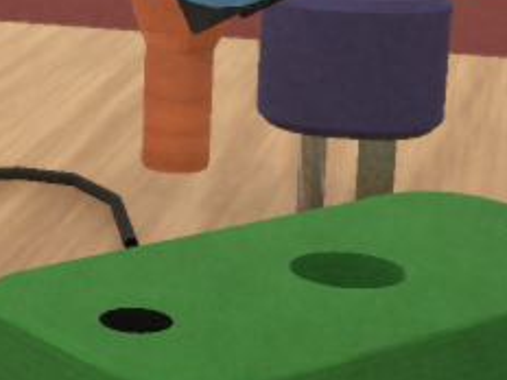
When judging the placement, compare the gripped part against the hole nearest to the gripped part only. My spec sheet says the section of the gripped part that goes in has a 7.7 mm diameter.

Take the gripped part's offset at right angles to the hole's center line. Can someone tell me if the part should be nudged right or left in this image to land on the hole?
It should be nudged left.
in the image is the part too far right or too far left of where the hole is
too far right
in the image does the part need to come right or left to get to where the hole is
left
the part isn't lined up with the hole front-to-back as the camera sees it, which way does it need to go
back, away from the camera
